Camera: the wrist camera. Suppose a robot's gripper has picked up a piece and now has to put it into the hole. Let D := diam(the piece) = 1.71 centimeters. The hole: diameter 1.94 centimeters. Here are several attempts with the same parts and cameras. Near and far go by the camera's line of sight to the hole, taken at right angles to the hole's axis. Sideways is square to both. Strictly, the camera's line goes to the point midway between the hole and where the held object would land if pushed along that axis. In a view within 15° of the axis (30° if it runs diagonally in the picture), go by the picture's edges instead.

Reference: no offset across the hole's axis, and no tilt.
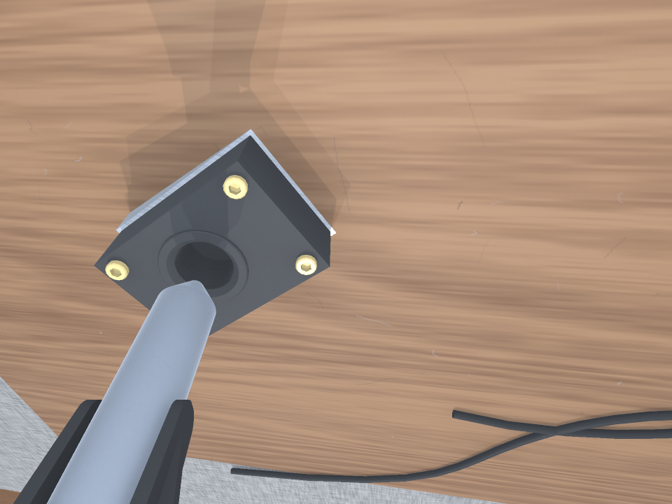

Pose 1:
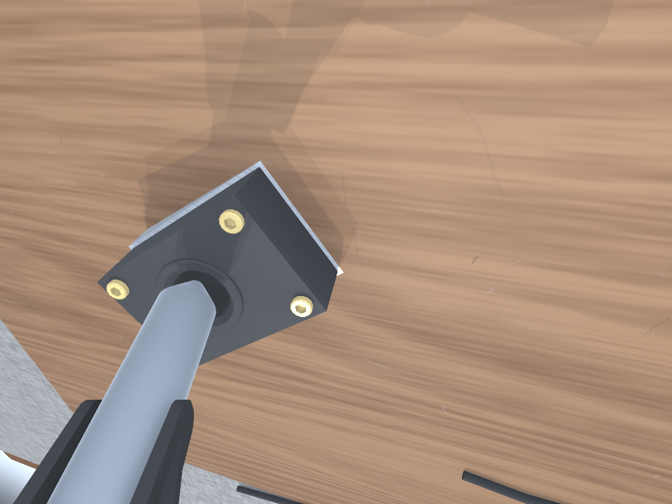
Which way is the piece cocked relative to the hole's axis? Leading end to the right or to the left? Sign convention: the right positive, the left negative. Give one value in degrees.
-8

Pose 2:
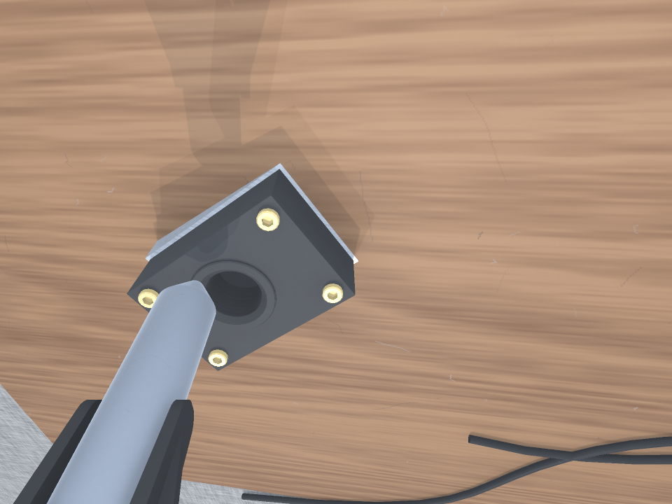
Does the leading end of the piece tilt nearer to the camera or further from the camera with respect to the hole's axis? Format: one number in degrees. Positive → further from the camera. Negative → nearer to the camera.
-2
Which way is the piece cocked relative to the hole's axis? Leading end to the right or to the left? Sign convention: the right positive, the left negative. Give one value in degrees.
-1

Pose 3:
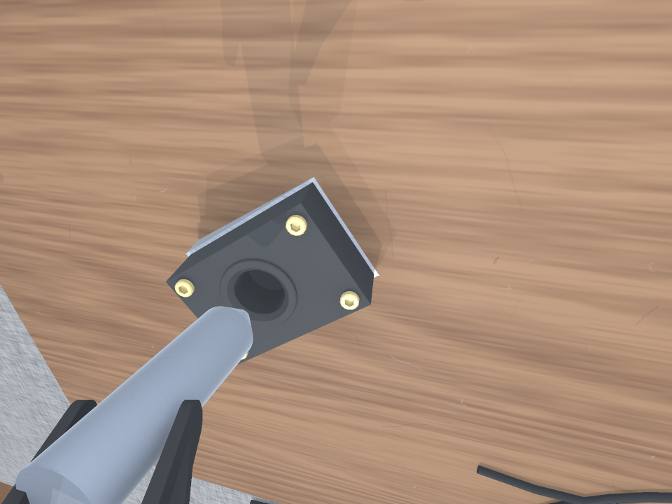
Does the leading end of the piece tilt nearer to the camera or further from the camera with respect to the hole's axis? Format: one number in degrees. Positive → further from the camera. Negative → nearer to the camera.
2
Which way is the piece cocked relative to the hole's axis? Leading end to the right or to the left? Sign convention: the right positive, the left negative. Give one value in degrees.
10

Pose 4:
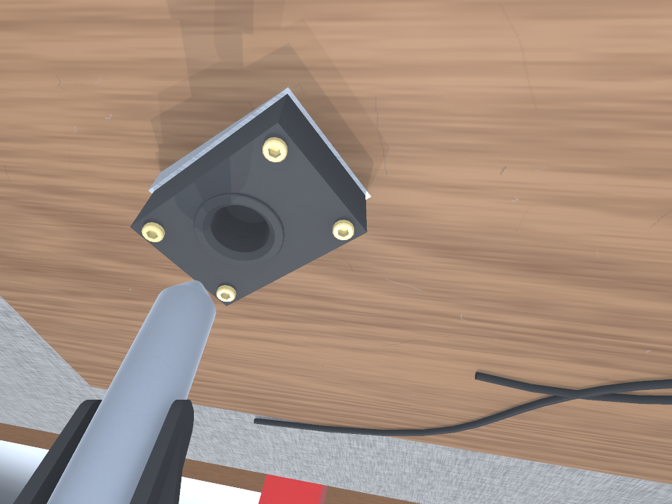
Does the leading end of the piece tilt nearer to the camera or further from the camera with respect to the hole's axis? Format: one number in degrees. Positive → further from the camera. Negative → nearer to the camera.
6

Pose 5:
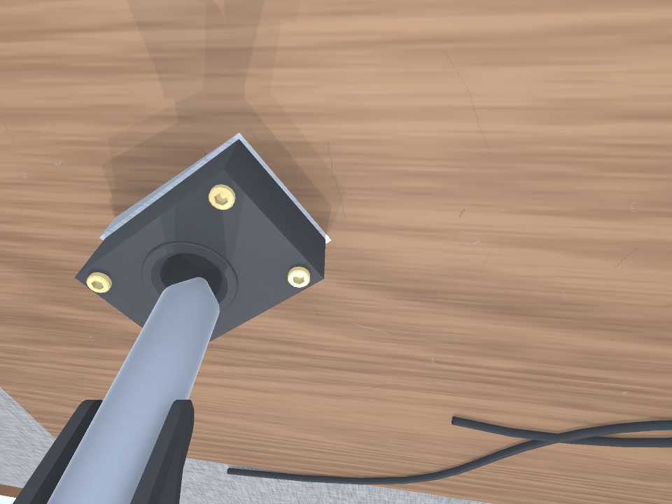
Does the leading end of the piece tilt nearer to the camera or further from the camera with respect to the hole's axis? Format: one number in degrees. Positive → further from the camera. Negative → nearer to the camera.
-1
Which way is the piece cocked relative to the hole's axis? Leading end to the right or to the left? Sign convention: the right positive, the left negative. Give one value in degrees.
2

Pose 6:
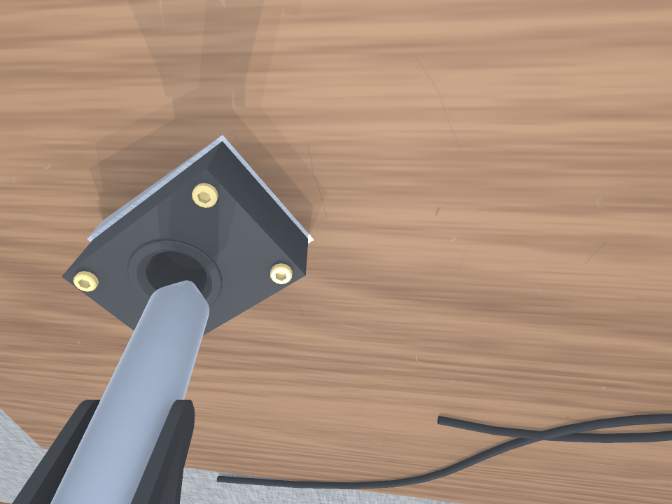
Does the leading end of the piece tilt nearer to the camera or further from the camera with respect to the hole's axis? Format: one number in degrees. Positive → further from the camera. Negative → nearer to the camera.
1
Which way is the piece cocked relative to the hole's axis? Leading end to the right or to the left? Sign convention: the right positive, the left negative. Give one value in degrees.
-1

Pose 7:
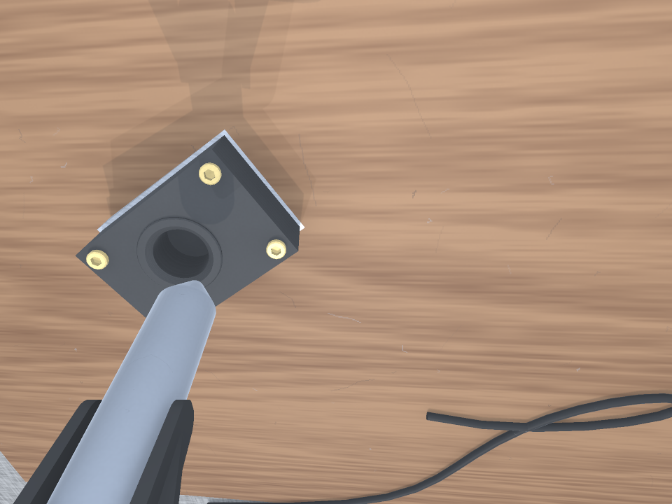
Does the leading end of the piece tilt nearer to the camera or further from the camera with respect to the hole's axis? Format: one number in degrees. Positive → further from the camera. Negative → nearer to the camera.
-8
